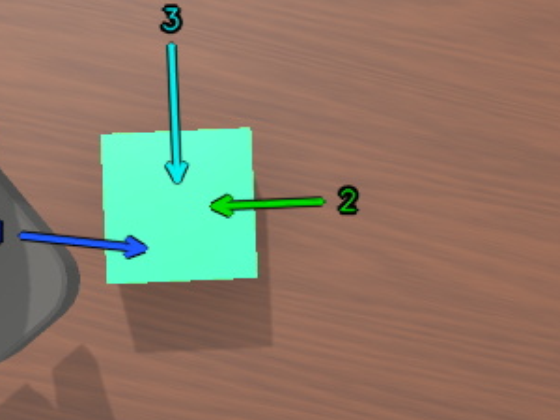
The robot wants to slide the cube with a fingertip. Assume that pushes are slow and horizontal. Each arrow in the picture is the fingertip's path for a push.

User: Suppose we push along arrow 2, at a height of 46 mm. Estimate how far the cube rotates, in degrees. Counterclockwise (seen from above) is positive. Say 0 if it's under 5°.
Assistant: 0
